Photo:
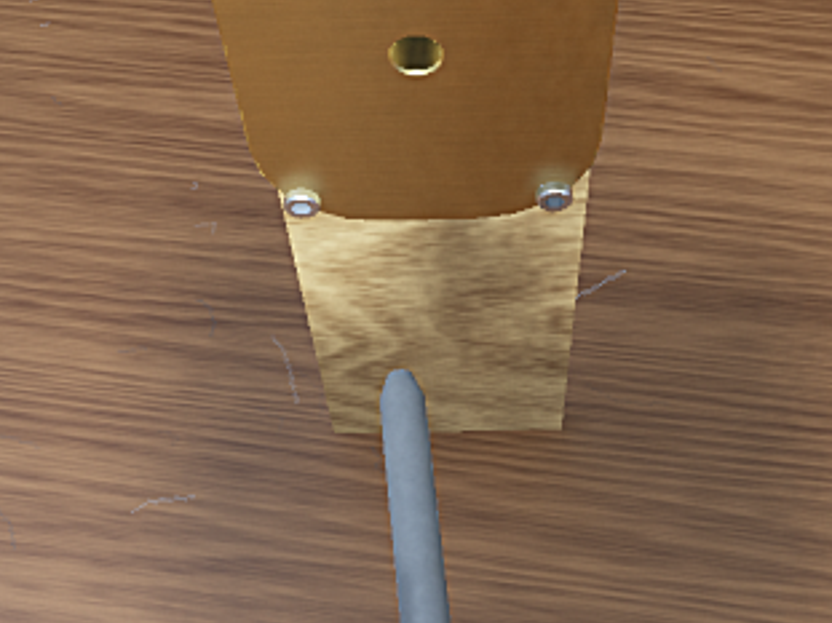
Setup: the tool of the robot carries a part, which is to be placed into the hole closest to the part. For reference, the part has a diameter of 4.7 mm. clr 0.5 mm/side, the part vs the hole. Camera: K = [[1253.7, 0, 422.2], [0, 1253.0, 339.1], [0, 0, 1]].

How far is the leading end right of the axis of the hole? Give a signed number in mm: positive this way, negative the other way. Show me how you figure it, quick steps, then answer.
Leading end at (399, 376), hole at (416, 55)
Gap along the axis ≈ 37.9 mm
Pushed straight in, it lands at (402, 100)
Its miss has a component of 12.8 px left
Scale that way ≈ 8.53 px/mm
Offset = 12.8 / 8.53 = 1.5 mm
Final answer: -1.5
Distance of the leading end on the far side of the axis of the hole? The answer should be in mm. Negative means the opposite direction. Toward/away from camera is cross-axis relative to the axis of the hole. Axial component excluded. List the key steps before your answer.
Leading end at (399, 376), hole at (416, 55)
Gap along the axis ≈ 37.9 mm
Pushed straight in, it lands at (402, 100)
Its miss has a component of 45.4 px farther from the camera
Scale that way ≈ 5.93 px/mm
Offset = 45.4 / 5.93 = 7.7 mm
Final answer: +7.7
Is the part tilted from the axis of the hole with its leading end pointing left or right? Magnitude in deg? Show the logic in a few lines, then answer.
Leading end at (399, 376)
20 mm back along its center line: (418, 556)
If it were straight, that would be at (397, 557)
The difference has a component of 20.7 px right
At about 10.43 px/mm, that's 20.7 / 10.43 = 2.0 mm
Its rear end leans asin(2.0 / 20) = 6° that way, so its leading end points left
Final answer: left, 6°
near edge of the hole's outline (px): (416, 37)
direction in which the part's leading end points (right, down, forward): [-0.10, -0.85, 0.52]
